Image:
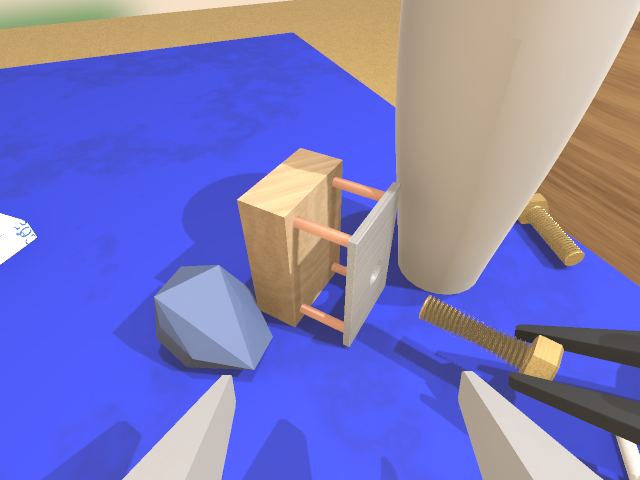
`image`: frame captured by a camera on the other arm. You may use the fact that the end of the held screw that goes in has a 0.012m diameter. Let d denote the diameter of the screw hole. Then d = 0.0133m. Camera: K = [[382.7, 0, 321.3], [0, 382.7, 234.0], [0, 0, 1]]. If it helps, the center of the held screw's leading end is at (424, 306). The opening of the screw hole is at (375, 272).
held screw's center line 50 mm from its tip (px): (545, 367)
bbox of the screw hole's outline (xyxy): [369, 259, 381, 285]
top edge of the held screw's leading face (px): (429, 294)
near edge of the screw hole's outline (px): (372, 271)
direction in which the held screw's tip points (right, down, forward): [-0.81, -0.39, 0.44]
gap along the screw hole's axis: 26.7 mm
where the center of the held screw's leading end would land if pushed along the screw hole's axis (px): (369, 283)
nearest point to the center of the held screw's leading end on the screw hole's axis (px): (429, 294)

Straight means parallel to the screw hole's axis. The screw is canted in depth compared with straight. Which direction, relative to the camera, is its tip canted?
Away from the camera

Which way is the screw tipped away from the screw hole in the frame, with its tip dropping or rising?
rising

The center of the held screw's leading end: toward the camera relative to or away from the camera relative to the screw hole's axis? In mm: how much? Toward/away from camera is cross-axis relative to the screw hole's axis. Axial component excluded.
toward, 4.5 mm

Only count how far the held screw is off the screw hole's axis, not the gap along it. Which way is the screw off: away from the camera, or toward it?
toward
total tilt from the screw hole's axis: 5.8 deg
